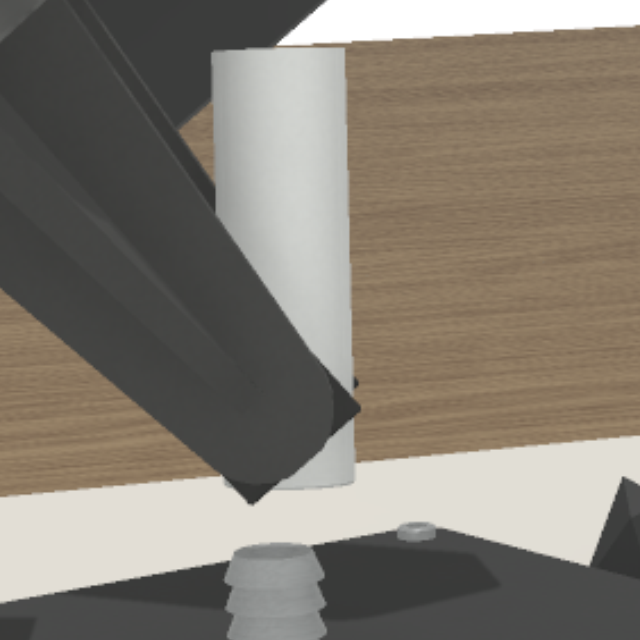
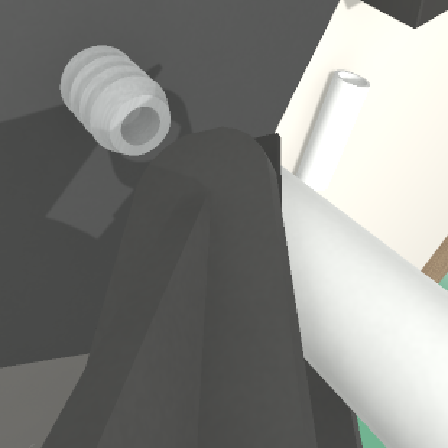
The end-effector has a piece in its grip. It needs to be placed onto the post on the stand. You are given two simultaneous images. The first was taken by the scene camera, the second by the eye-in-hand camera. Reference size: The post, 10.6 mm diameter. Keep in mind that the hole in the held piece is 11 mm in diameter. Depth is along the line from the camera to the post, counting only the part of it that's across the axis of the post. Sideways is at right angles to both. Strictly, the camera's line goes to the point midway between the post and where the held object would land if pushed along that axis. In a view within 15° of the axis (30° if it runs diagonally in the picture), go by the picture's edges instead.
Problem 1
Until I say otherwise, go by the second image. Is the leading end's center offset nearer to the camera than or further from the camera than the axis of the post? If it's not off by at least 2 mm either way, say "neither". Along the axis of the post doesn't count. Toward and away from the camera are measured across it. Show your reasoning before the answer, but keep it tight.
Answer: The second image: leading end at (216, 183), post at (140, 126)
The first image: leading end at (289, 484), post at (273, 551)
Let g be the gap along the axis, d the offset away from the second image's camera, and s the offset to the right in the second image
s ≈ 1.7 mm
In the second image it looks 11.3 mm out along the axis: 0.64 g + 0.77 d - 0.01 s = 11.3
In the first image it looks 6.8 mm out along the axis: 0.98 g - 0.21 d + 0.01 s = 6.8
Solving: g = 8.5 mm, d = 7.6 mm
Final answer: further

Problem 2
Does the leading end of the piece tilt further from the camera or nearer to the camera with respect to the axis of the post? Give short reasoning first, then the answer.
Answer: Leading end at (216, 183)
30 mm back along its center line: (380, 332)
If it were straight, that would be at (383, 348)
The difference has a component of 11.1 px nearer to the camera
At about 3.45 px/mm, that's 11.1 / 3.45 = 3.2 mm
Its rear end leans asin(3.2 / 30) = 6° that way, so its leading end points further from the camera
Final answer: further

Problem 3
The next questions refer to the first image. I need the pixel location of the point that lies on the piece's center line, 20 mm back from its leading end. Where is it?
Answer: (284, 289)

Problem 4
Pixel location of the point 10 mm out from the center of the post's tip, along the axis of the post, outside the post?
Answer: (268, 457)

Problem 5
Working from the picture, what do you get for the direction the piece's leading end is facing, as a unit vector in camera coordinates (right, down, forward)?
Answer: [0.03, 0.99, 0.12]

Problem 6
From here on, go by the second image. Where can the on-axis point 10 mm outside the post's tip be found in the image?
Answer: (181, 168)

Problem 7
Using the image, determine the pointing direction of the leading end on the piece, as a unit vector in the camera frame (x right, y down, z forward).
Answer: [-0.57, -0.51, 0.64]

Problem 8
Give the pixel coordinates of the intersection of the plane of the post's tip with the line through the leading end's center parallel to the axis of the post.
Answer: (182, 149)

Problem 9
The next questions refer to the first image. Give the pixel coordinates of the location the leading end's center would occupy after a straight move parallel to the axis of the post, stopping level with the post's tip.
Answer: (293, 565)

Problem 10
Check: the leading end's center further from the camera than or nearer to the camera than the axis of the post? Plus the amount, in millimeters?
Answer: 7.5 mm nearer

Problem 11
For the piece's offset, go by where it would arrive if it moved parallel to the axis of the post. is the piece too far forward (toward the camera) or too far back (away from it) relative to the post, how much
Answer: too far forward, 7.5 mm
